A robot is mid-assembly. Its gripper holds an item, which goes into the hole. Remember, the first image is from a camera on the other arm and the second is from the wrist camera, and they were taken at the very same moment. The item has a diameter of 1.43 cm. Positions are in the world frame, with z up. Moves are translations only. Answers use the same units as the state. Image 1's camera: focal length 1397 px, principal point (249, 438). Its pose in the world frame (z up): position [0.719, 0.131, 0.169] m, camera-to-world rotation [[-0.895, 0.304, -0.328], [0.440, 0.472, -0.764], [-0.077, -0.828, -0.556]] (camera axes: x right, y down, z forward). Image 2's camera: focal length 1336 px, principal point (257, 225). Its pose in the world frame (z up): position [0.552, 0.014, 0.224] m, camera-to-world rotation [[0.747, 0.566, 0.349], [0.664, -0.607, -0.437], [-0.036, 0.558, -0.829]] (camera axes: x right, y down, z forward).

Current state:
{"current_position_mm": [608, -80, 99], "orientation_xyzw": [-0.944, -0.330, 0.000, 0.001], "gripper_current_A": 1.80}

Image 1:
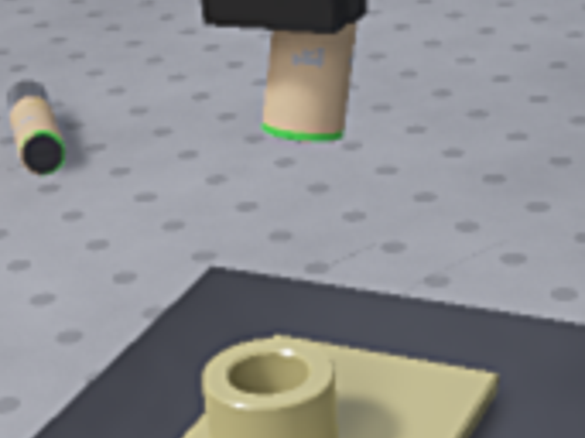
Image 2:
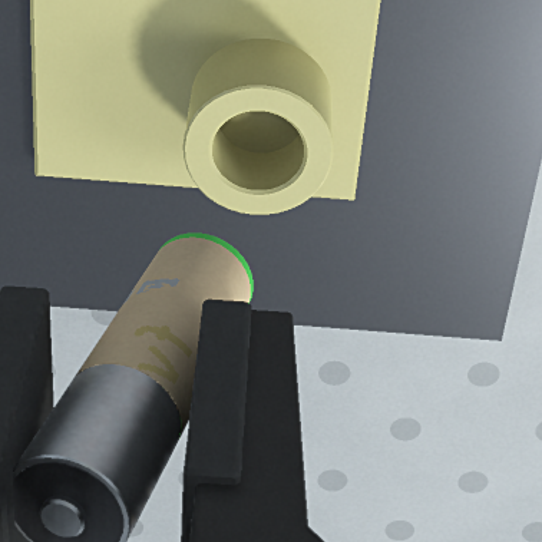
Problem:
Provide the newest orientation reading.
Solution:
[-0.944, -0.330, 0.000, 0.001]

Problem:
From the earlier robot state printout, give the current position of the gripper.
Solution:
[608, -80, 99]

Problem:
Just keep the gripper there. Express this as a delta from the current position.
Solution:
[0, 0, 0]
